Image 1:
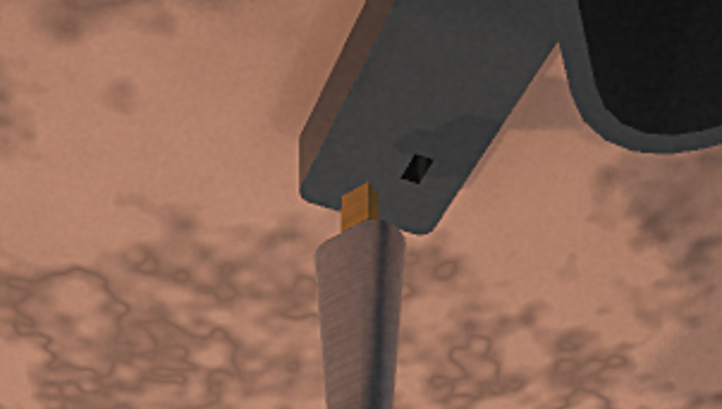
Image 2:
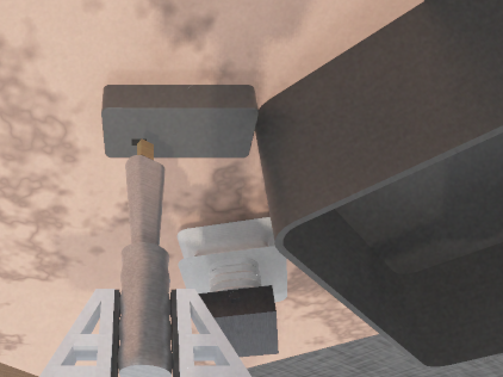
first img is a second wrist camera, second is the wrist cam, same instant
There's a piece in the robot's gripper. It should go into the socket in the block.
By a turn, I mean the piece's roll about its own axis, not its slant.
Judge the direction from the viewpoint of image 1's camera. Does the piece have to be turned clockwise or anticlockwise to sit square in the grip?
Anticlockwise

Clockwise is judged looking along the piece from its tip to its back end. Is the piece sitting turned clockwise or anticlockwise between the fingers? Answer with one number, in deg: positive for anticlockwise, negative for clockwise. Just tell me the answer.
31
